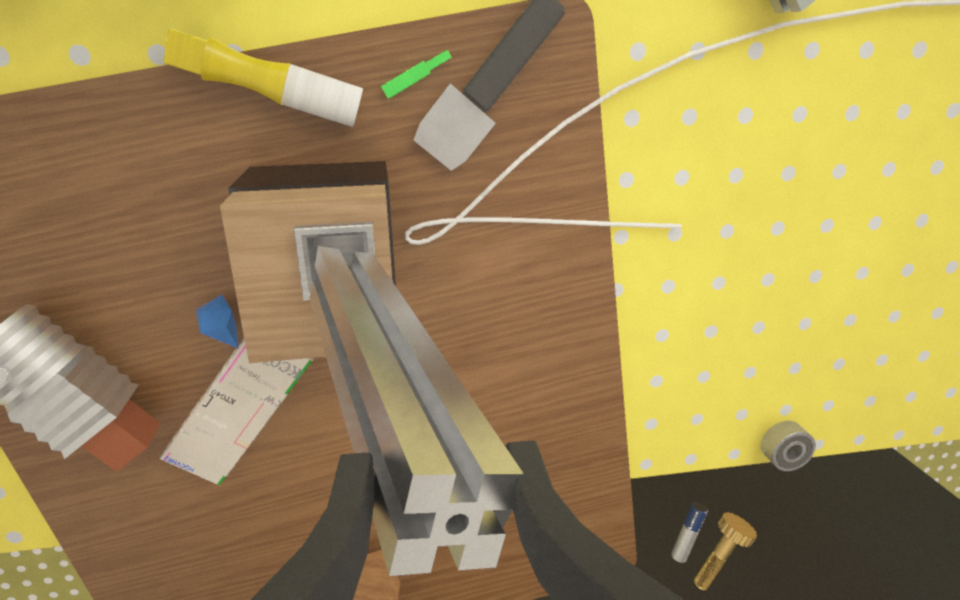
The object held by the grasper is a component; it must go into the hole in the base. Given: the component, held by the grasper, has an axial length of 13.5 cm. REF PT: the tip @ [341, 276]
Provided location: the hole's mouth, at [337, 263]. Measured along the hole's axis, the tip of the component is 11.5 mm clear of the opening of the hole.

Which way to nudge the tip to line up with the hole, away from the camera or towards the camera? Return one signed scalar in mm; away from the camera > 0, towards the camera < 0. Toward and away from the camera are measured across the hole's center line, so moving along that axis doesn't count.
-0.6
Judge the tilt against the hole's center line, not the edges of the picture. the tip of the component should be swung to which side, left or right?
right
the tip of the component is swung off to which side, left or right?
left
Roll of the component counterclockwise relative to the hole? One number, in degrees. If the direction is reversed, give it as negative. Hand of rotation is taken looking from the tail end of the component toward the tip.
-15
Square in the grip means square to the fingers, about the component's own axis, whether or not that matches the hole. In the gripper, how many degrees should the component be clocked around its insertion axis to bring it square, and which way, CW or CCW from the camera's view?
15° CCW
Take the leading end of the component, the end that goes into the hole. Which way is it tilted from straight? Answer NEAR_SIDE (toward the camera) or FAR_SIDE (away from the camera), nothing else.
FAR_SIDE
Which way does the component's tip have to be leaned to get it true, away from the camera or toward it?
Toward
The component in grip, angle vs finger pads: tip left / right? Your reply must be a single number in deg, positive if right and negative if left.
-15
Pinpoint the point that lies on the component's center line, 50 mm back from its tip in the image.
[366, 329]
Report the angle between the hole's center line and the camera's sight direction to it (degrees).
19°
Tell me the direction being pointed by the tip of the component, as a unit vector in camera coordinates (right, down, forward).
[-0.35, -0.35, 0.87]
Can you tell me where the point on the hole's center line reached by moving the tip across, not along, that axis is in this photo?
[335, 273]
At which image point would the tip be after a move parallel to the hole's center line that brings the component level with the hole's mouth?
[342, 265]
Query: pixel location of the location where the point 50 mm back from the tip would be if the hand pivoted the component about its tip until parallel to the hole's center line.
[334, 335]
